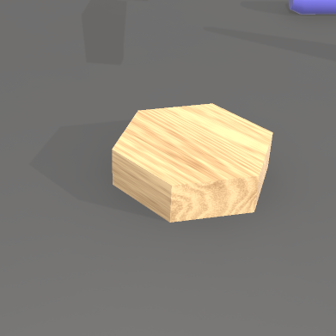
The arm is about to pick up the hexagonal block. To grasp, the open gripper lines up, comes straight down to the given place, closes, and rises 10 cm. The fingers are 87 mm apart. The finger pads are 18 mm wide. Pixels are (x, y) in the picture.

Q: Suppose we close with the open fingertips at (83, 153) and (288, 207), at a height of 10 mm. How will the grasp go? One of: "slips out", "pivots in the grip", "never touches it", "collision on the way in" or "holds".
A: holds
